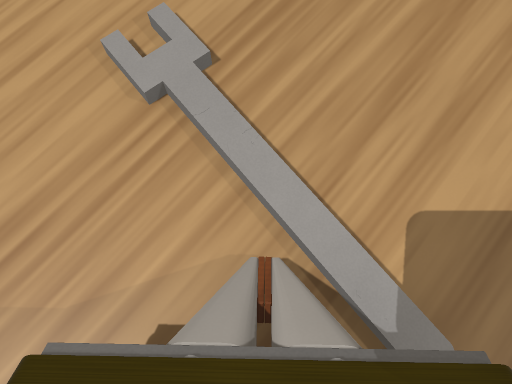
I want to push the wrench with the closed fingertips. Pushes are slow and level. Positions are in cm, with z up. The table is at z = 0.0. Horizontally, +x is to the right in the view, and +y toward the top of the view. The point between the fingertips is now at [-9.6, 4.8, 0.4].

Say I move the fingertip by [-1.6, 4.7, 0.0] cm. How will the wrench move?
It slides along with almost no turn.

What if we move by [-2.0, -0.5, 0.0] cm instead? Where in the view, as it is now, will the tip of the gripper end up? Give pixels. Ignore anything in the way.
[205, 280]

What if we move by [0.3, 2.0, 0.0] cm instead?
[273, 210]

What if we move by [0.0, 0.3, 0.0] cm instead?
[264, 256]
